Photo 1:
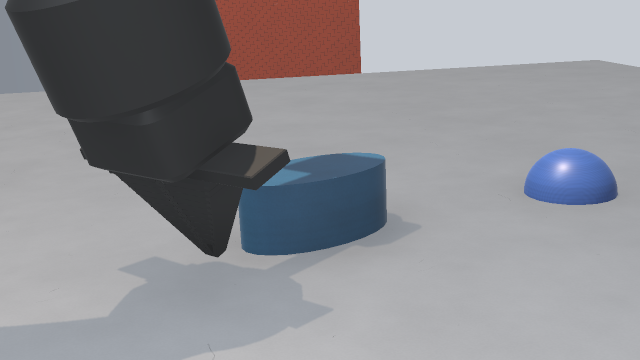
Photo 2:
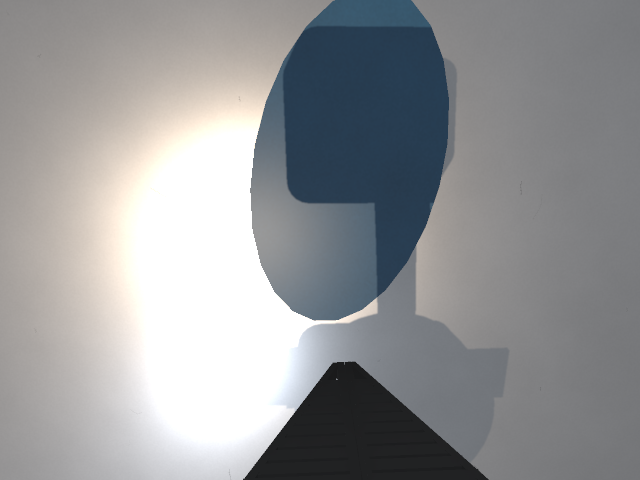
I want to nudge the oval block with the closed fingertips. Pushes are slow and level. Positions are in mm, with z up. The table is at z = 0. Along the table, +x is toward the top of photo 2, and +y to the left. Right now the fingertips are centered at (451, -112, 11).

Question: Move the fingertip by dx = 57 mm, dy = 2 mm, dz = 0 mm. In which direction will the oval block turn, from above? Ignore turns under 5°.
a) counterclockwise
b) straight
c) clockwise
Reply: b
